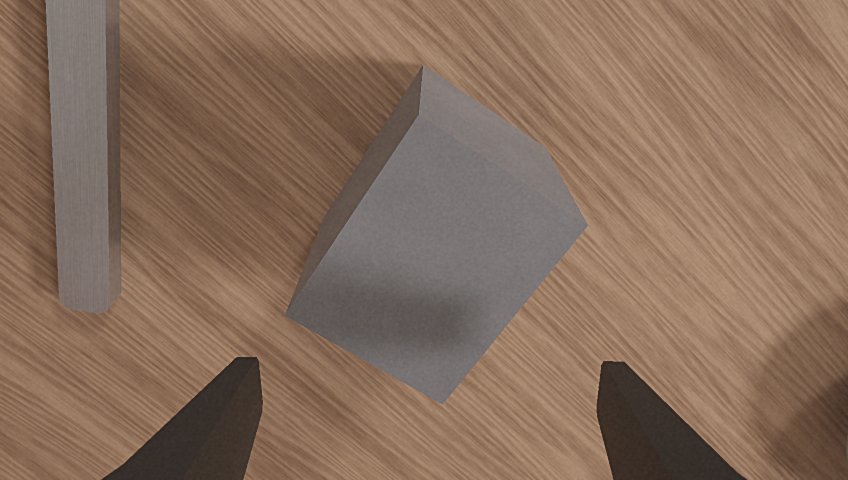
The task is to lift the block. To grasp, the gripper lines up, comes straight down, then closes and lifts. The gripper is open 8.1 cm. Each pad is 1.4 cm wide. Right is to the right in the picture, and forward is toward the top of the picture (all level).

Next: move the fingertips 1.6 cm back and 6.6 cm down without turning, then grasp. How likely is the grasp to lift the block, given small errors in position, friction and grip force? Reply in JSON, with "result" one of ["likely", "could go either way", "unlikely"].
{"result": "unlikely"}

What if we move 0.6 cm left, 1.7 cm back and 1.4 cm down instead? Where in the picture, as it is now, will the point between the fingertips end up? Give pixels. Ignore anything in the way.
(408, 406)

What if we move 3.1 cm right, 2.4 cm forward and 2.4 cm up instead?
(587, 349)

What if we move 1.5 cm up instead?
(429, 423)

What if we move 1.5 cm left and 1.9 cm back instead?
(368, 446)

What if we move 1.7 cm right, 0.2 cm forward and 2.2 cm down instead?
(492, 329)

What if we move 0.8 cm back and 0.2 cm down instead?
(429, 406)

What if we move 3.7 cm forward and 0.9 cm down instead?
(430, 227)
